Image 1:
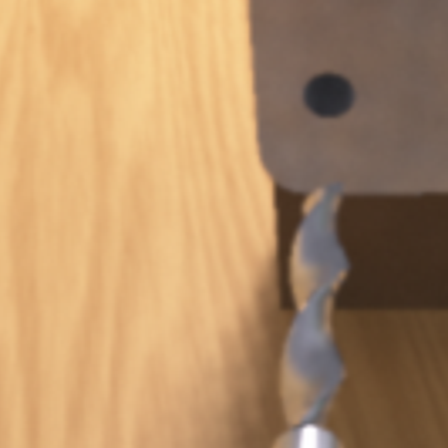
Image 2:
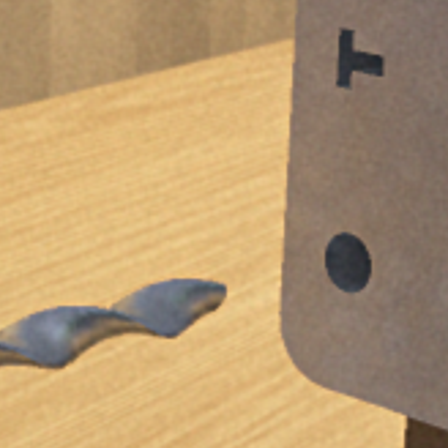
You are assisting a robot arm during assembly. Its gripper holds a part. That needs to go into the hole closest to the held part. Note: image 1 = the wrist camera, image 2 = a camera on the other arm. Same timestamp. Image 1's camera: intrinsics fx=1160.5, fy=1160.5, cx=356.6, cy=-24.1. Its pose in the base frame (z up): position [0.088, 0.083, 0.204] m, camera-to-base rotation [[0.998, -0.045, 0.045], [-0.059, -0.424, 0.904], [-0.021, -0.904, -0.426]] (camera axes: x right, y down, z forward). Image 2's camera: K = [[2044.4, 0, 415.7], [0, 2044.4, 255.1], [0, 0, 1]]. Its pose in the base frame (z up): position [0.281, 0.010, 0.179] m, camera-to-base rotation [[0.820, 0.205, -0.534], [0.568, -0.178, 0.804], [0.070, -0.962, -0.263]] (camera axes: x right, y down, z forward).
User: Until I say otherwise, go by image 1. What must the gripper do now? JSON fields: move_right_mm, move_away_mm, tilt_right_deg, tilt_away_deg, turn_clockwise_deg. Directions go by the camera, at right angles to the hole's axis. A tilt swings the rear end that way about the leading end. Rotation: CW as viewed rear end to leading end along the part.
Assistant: {"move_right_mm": -0.3, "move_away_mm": 0.0, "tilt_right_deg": 0, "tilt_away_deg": 0, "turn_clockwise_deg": 0}
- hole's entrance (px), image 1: (328, 95)
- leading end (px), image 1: (324, 198)
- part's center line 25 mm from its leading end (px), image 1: (317, 300)
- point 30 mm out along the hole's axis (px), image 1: (323, 188)
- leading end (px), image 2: (209, 299)
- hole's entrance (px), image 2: (347, 262)
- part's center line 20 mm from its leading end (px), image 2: (113, 323)
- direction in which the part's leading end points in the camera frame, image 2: [0.62, -0.16, 0.76]
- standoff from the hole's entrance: 33 mm
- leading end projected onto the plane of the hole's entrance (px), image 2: (349, 263)
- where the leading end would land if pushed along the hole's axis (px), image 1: (330, 95)
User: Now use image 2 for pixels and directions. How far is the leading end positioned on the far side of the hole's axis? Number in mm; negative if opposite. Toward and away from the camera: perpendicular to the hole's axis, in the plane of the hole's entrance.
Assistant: 0
